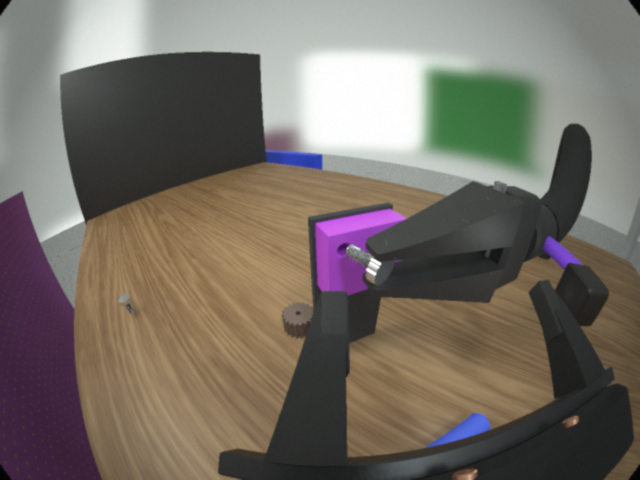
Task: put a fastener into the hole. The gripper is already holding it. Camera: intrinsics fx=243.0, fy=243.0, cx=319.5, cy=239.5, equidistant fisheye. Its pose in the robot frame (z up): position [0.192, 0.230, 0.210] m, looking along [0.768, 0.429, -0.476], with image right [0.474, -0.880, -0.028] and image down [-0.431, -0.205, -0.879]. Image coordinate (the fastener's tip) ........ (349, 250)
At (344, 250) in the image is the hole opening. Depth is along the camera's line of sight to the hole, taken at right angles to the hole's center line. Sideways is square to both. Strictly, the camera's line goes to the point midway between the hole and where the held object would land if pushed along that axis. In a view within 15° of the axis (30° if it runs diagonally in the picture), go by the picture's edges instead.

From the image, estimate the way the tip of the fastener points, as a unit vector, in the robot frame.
[0.34, 0.94, 0.06]
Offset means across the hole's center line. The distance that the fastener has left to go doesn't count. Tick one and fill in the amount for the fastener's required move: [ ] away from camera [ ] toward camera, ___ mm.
Away from camera, 3.3 mm
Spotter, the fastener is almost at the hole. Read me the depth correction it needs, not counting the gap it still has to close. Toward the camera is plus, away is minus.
-3.3 mm
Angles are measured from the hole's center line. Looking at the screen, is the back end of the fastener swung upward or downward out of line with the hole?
upward
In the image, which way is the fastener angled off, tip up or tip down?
Tip down
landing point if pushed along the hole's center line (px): (344, 244)
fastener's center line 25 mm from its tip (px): (383, 269)
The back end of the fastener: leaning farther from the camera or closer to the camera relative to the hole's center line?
farther
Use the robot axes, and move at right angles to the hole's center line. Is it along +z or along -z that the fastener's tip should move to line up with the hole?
-z
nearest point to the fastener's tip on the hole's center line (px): (349, 256)
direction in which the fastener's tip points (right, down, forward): [-0.67, -0.39, 0.64]
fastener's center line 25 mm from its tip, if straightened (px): (373, 272)
